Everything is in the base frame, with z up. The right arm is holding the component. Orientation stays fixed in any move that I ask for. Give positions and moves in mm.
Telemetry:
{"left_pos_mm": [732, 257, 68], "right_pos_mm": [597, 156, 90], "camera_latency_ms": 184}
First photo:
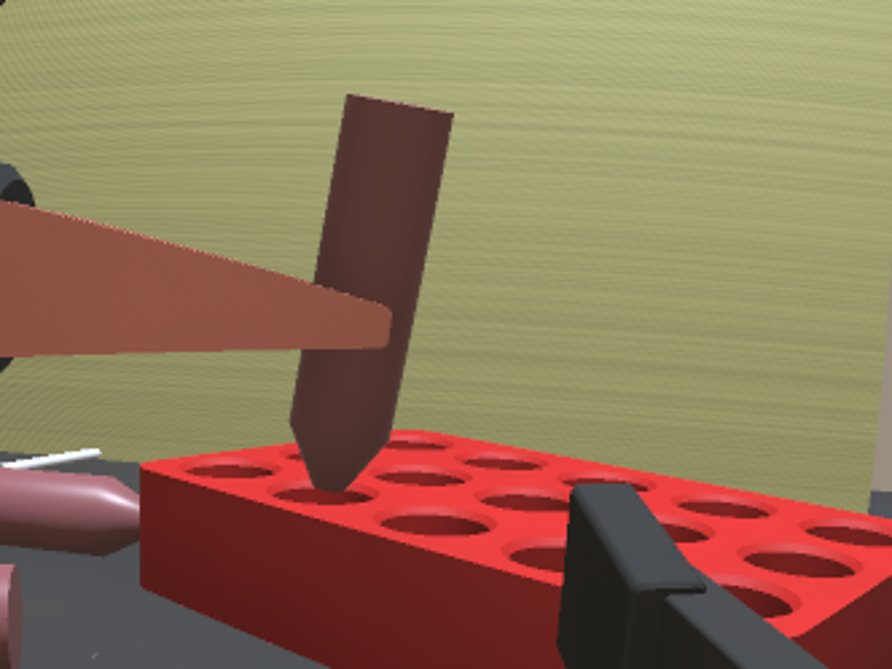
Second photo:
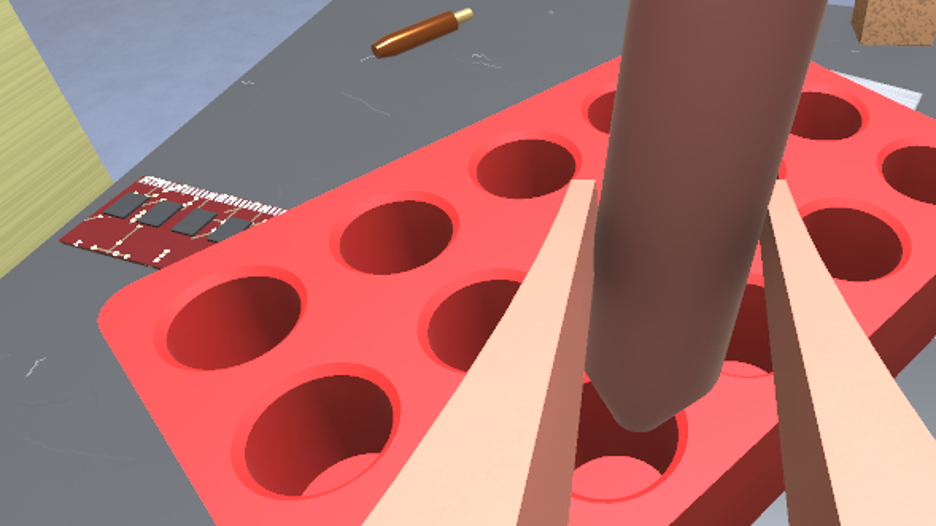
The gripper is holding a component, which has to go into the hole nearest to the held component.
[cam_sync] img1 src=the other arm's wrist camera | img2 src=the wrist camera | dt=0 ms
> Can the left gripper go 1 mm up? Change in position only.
[0, 0, 1]
